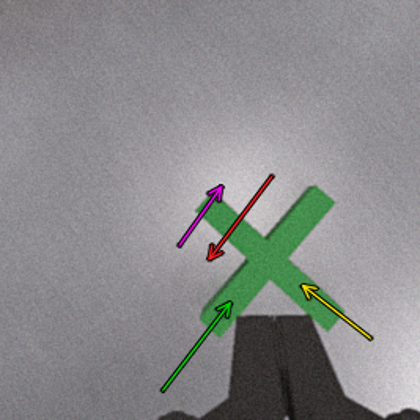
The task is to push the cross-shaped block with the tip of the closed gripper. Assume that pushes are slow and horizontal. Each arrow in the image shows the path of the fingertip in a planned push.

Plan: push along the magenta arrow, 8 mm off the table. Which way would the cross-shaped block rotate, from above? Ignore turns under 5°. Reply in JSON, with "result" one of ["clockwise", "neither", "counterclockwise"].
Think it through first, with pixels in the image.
The push goes from [179, 245] to [221, 186].
In the image, it goes mostly up.
The center of mass is at [267, 257].
The push's line passes left of the center of mass.
Pushing up, left of the center of mass, turns it clockwise.
Answer: {"result": "clockwise"}
